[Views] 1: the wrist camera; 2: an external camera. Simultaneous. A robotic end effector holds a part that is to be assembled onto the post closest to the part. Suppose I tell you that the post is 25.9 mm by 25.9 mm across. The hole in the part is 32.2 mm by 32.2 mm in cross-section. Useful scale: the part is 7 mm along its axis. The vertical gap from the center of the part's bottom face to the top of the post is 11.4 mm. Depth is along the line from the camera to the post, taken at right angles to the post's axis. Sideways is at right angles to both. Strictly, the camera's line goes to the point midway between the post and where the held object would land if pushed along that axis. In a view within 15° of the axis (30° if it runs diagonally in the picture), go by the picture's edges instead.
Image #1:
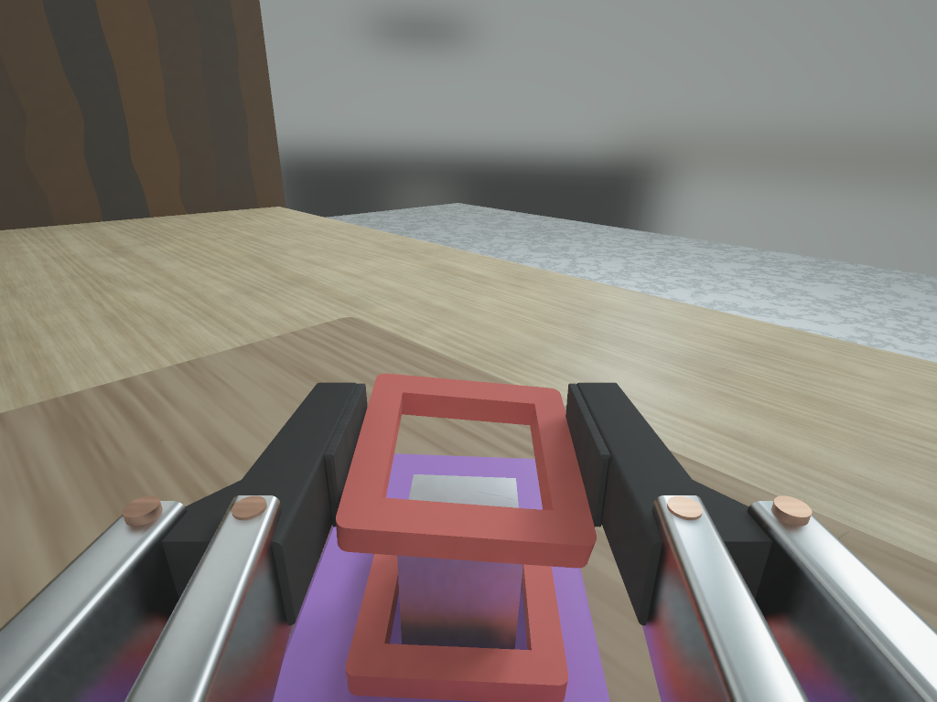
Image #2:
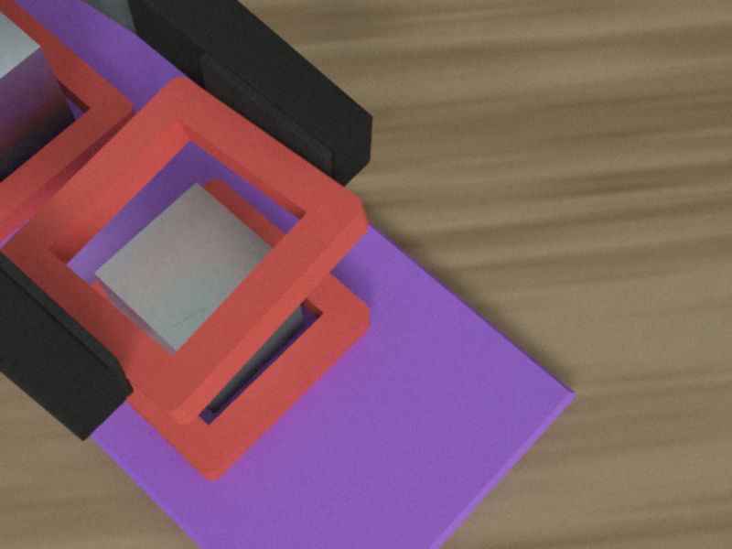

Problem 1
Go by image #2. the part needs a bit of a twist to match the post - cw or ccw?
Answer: cw
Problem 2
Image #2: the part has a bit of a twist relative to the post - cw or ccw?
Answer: ccw
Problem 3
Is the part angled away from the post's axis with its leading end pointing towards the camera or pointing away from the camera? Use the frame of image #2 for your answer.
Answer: Towards
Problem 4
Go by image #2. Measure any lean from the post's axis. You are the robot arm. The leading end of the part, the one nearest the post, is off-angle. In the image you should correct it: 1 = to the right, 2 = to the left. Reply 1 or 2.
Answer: 2
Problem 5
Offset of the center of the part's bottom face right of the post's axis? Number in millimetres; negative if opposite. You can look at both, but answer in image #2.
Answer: 0.4
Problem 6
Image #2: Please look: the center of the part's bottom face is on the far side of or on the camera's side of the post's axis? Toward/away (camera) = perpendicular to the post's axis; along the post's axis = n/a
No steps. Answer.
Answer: Camera's side
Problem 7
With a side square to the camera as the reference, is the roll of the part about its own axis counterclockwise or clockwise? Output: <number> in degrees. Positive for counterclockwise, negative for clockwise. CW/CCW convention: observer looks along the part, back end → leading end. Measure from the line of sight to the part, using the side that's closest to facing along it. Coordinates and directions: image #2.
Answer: 14
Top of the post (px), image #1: (462, 512)
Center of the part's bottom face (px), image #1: (465, 467)
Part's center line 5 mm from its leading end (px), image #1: (467, 450)
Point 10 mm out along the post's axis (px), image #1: (463, 477)
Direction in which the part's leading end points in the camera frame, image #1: [-0.10, 0.84, 0.54]
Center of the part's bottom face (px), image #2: (188, 249)
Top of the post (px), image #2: (193, 269)
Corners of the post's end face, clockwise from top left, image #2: (93, 273), (196, 182), (292, 265), (189, 363)
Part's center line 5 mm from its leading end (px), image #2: (178, 236)
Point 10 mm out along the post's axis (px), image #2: (184, 245)
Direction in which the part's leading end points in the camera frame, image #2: [0.18, 0.44, 0.88]
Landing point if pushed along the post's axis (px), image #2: (198, 276)
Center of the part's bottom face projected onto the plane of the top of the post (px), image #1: (464, 507)
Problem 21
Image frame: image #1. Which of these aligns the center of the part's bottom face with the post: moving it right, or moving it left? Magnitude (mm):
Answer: Left, 0.4 mm
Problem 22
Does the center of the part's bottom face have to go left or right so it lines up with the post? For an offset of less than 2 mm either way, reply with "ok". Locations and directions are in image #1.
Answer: ok
